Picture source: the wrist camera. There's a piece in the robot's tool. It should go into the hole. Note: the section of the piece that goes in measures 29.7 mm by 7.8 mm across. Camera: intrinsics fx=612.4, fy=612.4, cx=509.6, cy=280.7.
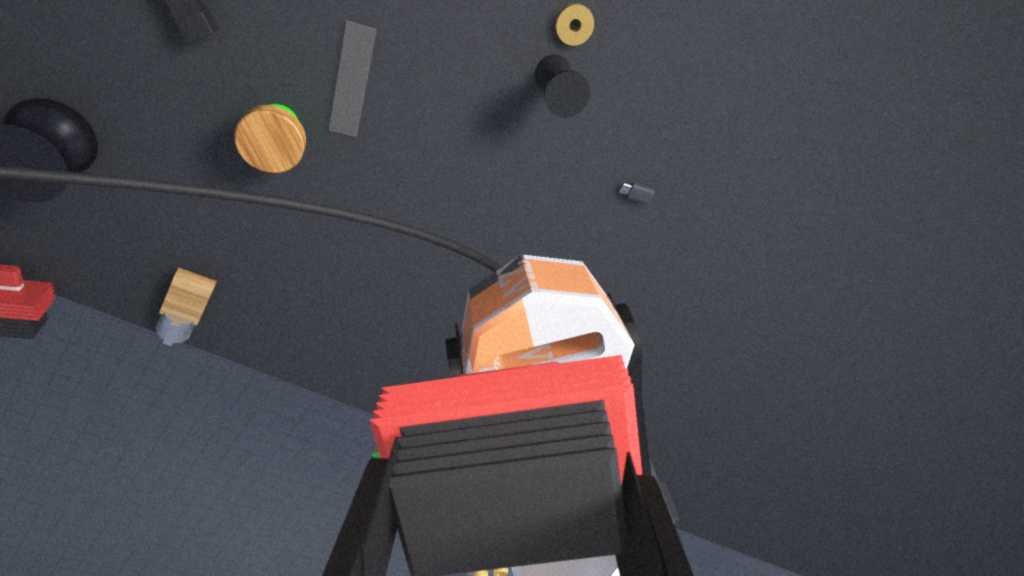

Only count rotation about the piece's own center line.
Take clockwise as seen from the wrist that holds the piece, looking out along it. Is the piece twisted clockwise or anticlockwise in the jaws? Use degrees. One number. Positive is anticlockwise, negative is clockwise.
13
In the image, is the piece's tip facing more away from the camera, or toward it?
Away
